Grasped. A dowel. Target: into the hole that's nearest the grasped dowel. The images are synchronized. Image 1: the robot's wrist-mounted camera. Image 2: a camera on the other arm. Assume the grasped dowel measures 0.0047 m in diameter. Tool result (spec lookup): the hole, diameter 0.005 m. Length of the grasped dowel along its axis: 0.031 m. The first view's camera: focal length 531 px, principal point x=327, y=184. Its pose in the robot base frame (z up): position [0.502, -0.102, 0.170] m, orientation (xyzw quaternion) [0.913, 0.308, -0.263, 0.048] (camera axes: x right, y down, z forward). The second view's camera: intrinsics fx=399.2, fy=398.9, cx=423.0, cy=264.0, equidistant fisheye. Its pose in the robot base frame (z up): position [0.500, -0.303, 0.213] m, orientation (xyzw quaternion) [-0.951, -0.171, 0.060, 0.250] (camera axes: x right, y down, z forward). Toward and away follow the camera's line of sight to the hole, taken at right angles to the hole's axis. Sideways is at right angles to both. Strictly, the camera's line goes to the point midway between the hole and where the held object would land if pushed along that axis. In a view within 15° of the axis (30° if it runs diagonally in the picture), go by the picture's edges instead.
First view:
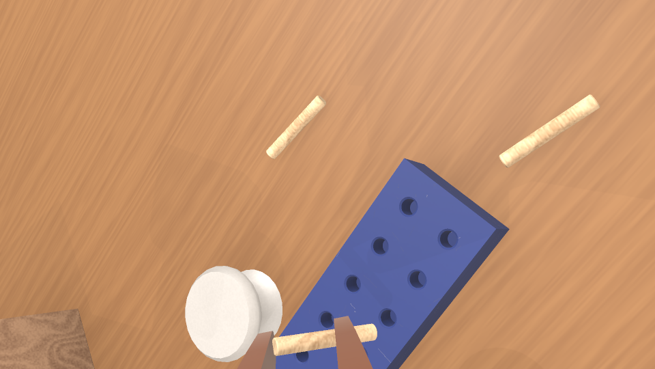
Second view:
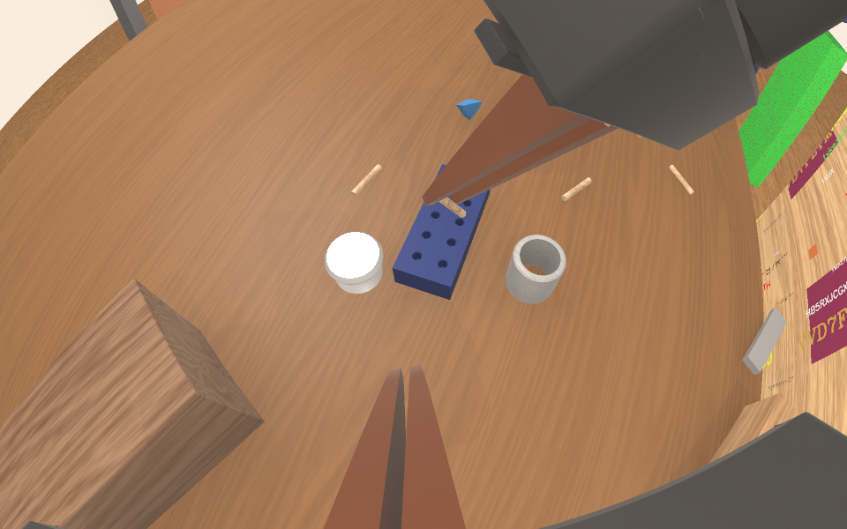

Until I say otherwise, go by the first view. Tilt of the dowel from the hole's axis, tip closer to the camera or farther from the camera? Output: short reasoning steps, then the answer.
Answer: Tip at x=373, y=331
30 mm back along its center line: x=276, y=346
If it were straight, that would be at x=319, y=352
The difference has a component of 50.5 px farther from the camera
At about 3.25 px/mm, that's 50.5 / 3.25 = 15.5 mm
Its back end leans asin(15.5 / 30) = 31° that way, so its tip points closer to the camera
=> closer

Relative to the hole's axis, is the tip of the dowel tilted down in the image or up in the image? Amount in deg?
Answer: 9° down
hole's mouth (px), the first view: x=387, y=318
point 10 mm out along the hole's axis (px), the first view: x=373, y=323
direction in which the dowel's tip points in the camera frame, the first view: [0.89, 0.00, 0.45]
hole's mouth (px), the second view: x=459, y=221
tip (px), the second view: x=462, y=214
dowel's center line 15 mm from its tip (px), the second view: x=450, y=204
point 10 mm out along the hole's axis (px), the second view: x=460, y=211
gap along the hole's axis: 10.5 mm
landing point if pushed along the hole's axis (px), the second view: x=461, y=224
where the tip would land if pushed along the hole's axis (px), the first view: x=388, y=326
